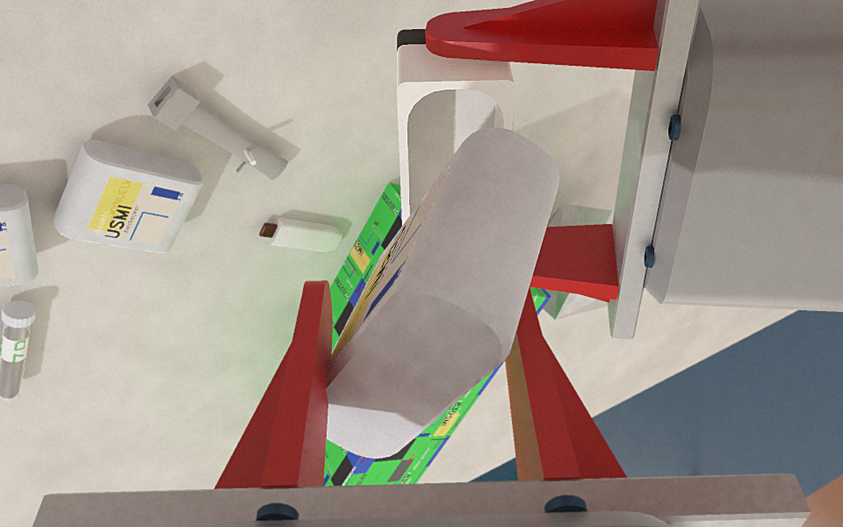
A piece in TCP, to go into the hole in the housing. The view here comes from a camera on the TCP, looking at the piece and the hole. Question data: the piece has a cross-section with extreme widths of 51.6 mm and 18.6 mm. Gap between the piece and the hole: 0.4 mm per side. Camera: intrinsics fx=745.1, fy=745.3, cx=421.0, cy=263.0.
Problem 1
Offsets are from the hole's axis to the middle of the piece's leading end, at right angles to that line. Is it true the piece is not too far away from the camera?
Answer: Yes
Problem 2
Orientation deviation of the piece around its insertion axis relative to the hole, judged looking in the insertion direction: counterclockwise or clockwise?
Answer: clockwise
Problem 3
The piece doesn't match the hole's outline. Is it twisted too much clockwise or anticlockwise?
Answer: clockwise
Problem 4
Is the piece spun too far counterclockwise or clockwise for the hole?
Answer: Clockwise
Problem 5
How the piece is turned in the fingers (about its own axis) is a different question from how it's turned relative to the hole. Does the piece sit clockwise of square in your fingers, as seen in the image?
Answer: Yes
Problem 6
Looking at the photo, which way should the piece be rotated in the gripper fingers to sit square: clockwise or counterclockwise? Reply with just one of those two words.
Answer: counterclockwise
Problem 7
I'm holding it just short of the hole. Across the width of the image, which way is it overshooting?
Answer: To the right.
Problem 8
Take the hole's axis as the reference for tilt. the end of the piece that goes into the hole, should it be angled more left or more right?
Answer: left
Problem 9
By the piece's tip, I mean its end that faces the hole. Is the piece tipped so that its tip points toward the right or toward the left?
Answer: Its tip points toward the right.
